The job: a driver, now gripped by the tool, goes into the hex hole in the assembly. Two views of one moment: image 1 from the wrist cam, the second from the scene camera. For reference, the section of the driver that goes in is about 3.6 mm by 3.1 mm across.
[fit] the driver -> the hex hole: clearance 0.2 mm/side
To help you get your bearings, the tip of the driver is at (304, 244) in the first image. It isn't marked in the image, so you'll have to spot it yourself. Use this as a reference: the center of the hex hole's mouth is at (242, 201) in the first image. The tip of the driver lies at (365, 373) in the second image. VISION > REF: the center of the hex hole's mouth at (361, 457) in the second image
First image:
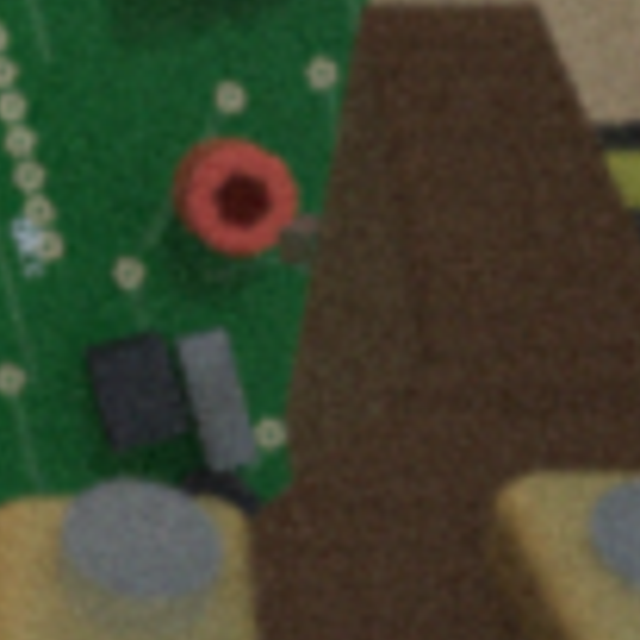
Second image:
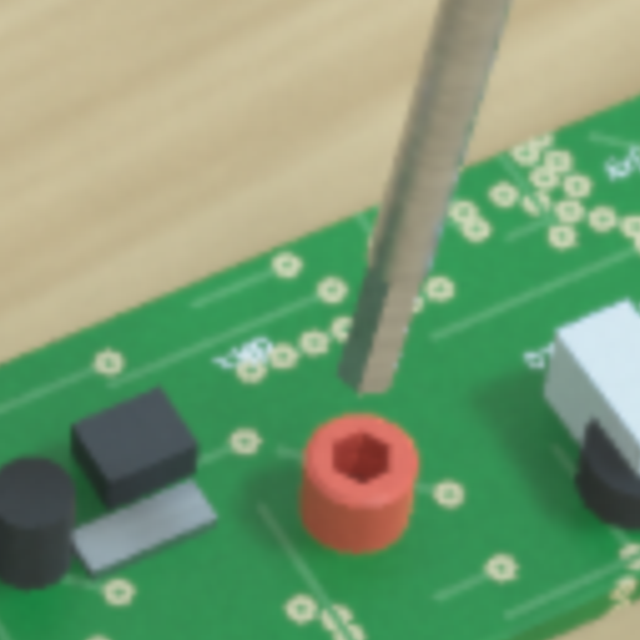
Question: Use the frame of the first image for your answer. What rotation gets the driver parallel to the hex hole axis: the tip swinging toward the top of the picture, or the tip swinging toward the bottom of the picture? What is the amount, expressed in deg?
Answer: Hard to tell from this view: probably between 24° up and 10° down. A closer look or another angle would help.

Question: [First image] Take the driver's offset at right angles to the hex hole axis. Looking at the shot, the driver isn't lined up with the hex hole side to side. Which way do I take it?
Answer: Left

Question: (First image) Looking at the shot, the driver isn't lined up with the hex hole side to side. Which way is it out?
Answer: Right

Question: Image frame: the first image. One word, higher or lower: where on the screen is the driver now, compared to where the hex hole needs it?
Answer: lower

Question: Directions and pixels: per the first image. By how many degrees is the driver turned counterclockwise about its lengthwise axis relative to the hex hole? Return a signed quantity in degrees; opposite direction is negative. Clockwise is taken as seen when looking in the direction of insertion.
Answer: -15

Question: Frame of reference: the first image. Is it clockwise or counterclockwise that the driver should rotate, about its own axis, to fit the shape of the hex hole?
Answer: counterclockwise

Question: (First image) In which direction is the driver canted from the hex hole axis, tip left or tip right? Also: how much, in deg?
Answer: Unclear from this view: probably between 14° left and 20° right. A closer look or another angle would help.
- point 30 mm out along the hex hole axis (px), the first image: (362, 275)
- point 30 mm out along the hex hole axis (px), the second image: (411, 135)
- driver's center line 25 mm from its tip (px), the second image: (454, 72)
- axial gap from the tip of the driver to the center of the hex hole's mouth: 11 mm
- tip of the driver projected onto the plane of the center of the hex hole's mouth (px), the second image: (349, 478)
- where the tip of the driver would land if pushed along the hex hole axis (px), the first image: (264, 220)

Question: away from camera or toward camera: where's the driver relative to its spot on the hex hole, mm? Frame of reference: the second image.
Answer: toward camera, 2 mm

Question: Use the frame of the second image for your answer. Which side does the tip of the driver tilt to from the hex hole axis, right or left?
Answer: left

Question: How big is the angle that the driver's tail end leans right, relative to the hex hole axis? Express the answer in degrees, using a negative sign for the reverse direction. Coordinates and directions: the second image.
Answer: 5
